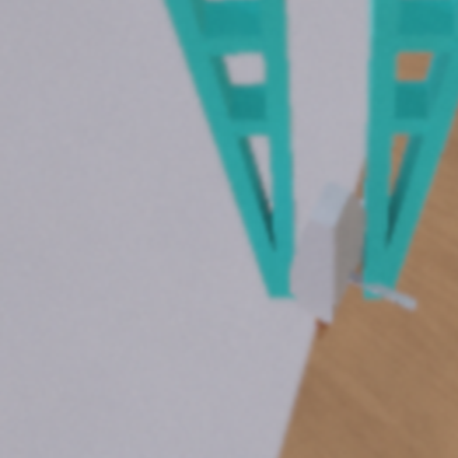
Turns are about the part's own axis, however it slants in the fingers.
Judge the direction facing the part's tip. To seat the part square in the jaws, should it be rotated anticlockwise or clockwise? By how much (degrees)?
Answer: 26 deg clockwise
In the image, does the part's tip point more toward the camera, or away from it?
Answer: Away
